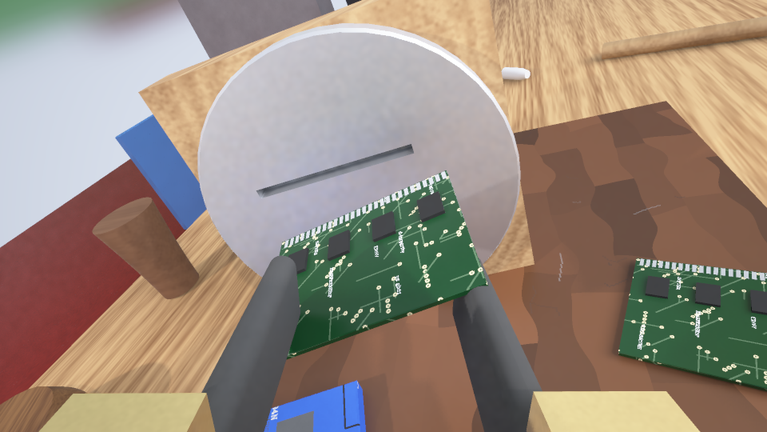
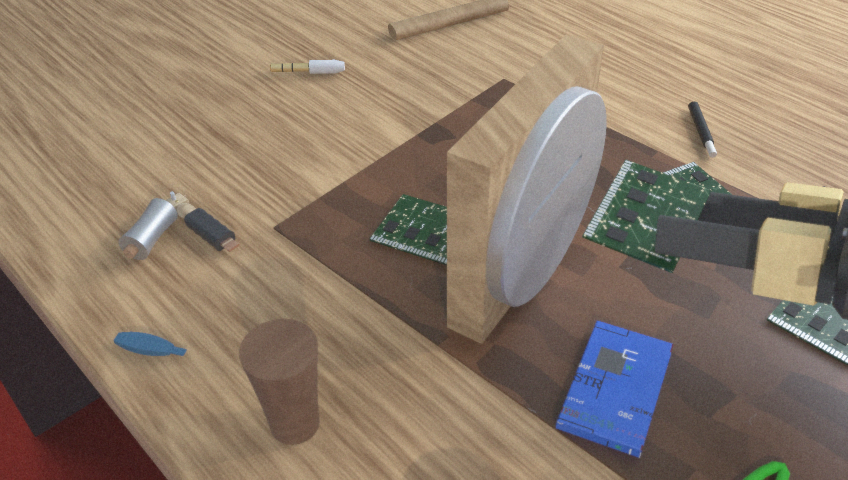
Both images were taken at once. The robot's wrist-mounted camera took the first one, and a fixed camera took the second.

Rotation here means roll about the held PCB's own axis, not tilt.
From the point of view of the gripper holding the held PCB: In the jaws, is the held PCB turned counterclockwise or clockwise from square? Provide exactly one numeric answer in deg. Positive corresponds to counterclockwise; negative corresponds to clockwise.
26

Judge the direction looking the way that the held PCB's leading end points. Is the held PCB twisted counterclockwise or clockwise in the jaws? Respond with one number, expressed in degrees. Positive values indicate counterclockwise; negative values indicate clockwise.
26

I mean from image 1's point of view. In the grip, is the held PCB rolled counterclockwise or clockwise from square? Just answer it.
counterclockwise
